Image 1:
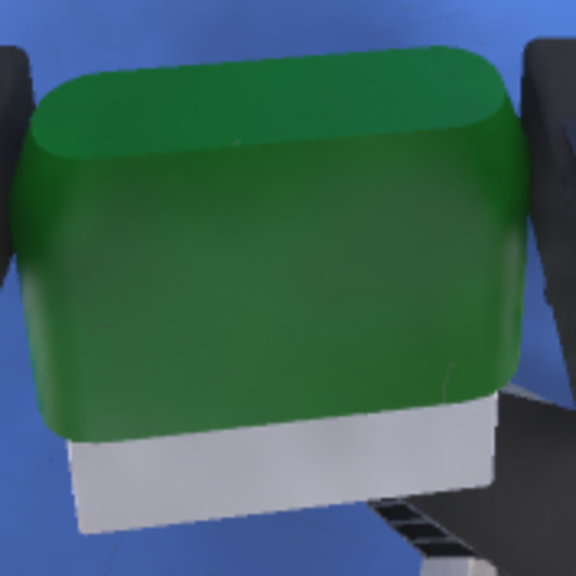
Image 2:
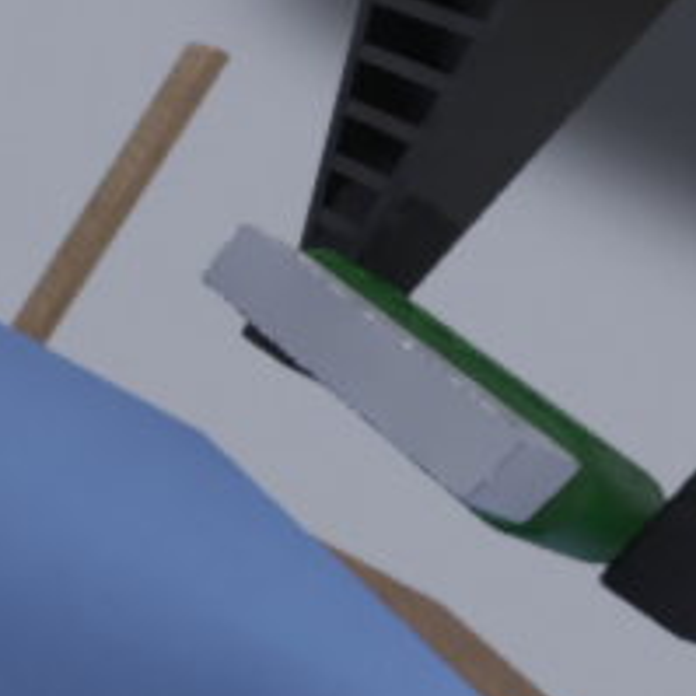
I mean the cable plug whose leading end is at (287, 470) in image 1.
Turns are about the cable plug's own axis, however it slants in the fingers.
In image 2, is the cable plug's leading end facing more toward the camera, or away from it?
toward

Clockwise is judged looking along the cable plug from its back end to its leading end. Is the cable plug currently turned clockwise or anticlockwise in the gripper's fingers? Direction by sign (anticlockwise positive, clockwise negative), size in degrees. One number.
5

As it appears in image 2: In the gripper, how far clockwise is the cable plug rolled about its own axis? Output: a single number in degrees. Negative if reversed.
5
